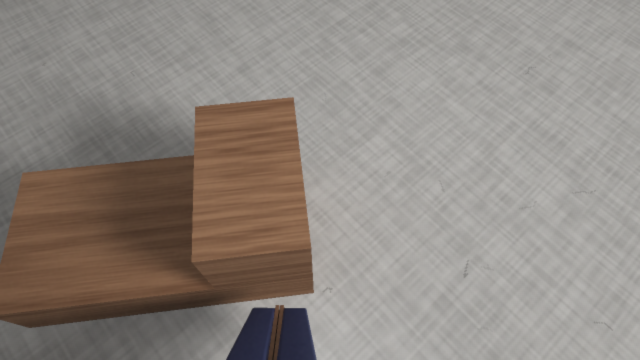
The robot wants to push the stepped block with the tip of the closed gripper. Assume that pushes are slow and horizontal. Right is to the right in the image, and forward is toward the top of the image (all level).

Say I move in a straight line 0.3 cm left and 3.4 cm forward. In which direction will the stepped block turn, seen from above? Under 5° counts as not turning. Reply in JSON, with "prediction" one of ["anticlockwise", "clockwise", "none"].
{"prediction": "anticlockwise"}
